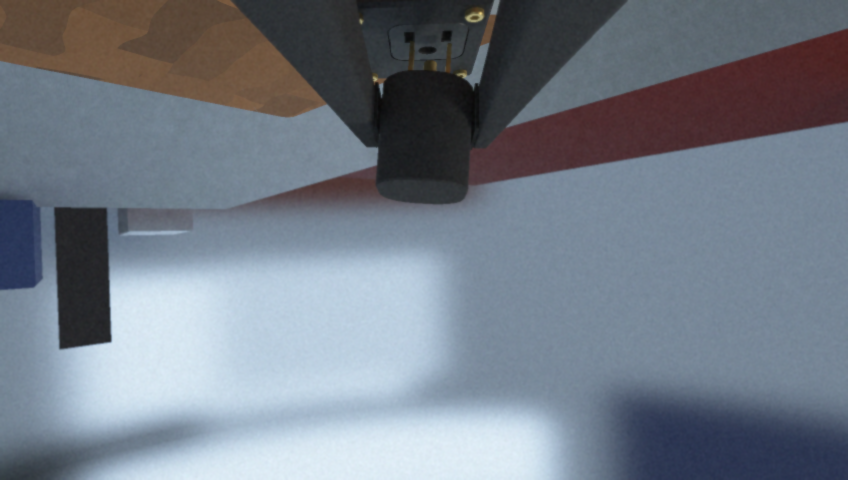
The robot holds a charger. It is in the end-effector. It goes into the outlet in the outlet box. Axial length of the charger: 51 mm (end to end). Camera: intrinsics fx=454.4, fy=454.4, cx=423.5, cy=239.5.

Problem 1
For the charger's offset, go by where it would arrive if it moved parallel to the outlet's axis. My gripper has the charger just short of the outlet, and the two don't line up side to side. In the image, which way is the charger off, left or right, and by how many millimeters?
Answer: Right, 0.9 mm

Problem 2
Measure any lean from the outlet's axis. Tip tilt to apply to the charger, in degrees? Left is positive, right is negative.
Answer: +6°

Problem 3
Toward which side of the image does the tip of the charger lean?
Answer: Right

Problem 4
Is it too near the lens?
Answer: No

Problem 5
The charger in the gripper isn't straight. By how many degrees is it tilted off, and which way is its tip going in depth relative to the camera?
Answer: 6°, tip away from the camera

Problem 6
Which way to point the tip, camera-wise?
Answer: Toward the camera.

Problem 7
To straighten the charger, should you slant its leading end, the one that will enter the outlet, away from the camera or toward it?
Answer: toward
